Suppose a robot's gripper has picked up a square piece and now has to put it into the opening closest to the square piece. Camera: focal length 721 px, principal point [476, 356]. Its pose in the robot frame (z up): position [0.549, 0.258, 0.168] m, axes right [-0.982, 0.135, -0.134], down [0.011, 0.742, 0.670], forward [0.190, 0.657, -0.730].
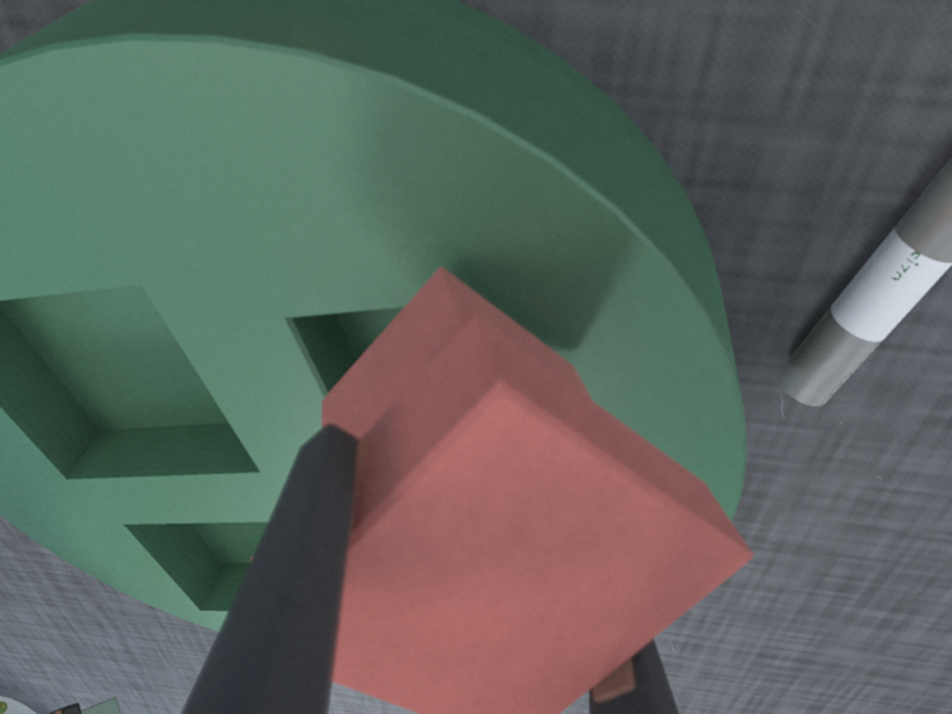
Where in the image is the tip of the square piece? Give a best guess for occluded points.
[449, 381]
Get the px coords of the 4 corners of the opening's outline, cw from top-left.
[289, 320], [455, 304], [492, 428], [346, 435]
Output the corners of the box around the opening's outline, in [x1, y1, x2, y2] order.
[289, 304, 492, 435]
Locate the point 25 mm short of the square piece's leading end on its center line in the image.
[469, 452]
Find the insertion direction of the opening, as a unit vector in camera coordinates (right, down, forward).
[0.13, -0.67, 0.73]
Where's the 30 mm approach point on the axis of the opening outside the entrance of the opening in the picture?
[364, 476]
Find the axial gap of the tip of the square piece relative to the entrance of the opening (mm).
10
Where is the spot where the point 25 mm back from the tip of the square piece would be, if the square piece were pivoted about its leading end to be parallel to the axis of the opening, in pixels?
[428, 471]
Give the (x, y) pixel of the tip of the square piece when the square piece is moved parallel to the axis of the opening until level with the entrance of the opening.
[456, 351]
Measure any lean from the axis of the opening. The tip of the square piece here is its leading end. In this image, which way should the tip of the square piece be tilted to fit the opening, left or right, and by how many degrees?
Right, 14 degrees
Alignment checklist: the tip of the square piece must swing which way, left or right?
right
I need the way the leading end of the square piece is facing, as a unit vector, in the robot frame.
[0.33, 0.15, -0.93]
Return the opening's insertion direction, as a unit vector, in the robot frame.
[0.00, 0.00, -1.00]
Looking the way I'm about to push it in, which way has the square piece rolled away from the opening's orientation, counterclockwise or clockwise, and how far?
Counterclockwise, 35°.
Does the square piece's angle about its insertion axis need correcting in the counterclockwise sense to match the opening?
No.
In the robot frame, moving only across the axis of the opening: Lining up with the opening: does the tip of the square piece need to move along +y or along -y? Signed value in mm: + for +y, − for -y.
8
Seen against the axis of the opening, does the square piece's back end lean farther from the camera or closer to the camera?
closer
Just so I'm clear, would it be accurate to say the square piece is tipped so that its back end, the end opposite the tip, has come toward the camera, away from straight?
Yes
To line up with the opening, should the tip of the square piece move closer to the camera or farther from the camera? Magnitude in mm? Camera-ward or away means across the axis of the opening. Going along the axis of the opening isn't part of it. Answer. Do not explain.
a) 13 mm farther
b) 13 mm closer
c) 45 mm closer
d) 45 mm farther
a
